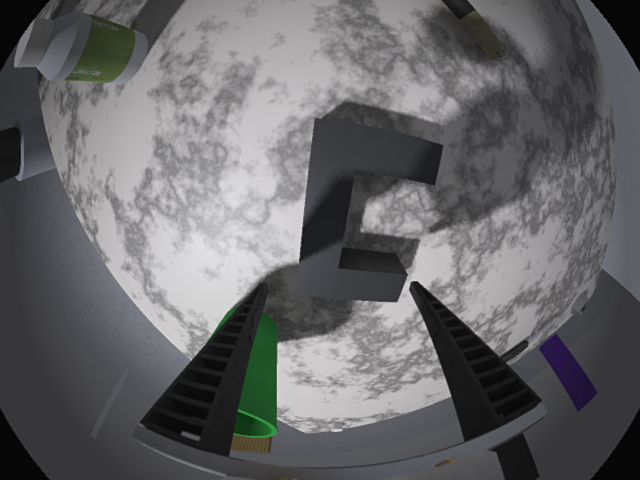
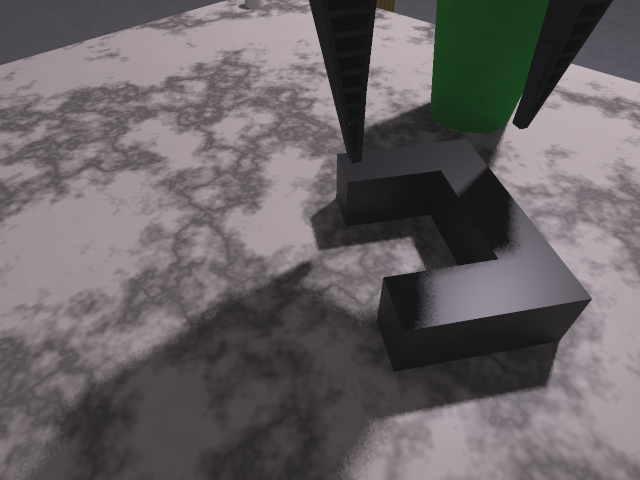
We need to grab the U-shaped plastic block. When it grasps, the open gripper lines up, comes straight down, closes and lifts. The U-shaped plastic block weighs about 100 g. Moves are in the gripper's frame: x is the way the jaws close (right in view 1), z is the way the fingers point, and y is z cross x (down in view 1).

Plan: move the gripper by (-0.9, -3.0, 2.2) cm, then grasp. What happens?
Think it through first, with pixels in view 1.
Open fingertips: (254, 219) and (390, 219)
Their height above the table: 1.9 cm
Way in: clear.
The fingers overlap it by 0.9 cm from their tips.
Width at the pads: 2.2 cm
Once gripped, the pads press on it about 5° from head-on.
Weight: about 100 g
Center of mass: (351, 215), 1.6 cm horizontally from the middle of where it's gripped
The pads can hold that.
Answer: It's held firmly, and lifts cleanly.
